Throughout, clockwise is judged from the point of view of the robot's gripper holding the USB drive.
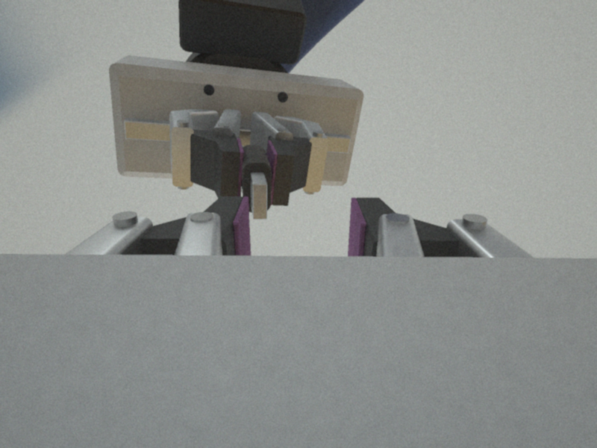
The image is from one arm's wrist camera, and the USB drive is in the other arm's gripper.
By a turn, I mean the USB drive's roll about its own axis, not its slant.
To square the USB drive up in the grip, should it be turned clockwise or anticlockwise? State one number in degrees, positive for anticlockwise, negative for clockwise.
4.6
